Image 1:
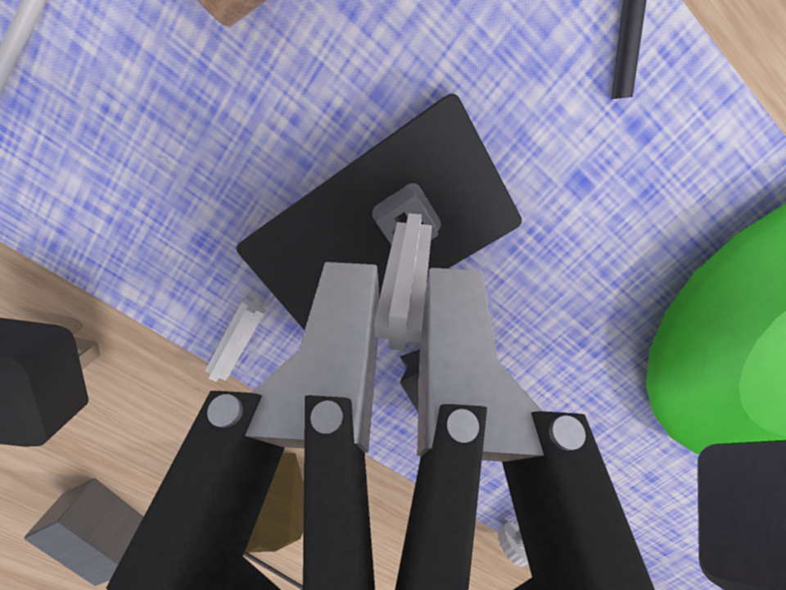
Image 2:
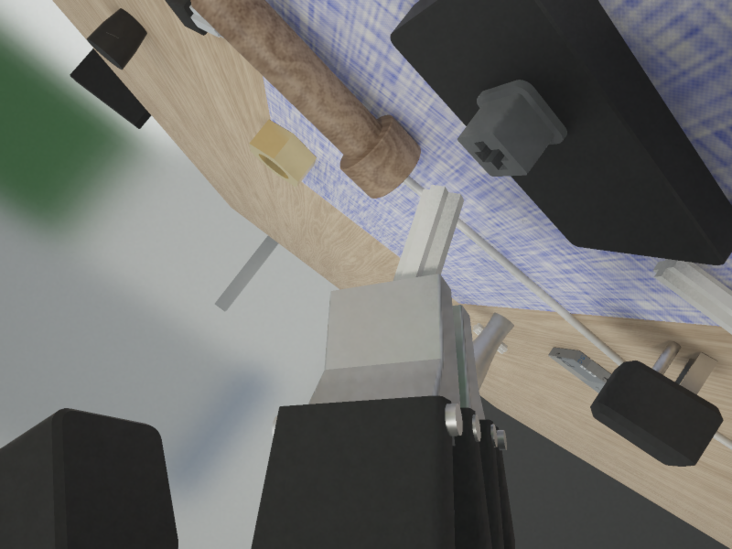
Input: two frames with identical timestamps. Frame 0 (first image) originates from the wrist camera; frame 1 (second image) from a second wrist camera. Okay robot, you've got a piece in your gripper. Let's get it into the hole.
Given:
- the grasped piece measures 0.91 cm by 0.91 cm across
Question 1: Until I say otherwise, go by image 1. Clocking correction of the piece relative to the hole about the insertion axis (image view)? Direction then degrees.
CCW 36 deg
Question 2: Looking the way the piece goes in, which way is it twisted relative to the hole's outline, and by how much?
Clockwise, 36°
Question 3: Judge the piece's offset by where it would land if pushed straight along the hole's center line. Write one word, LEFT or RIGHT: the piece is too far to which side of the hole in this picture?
RIGHT
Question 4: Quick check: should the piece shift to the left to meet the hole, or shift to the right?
It should shift to the left.
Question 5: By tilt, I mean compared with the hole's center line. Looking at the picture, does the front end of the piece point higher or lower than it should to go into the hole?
higher
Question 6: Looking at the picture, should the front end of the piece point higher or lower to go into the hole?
lower
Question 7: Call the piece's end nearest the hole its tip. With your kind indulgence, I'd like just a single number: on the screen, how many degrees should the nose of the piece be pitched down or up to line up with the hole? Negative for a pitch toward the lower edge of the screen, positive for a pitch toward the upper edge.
-17°
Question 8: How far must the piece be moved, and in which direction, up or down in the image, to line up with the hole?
3.3 mm down
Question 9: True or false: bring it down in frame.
True
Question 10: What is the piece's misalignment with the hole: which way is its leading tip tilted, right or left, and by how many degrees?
Right, 7 degrees
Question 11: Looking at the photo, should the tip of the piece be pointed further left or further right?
It should be pointed further left.
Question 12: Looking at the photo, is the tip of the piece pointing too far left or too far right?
It's pointing too far right.
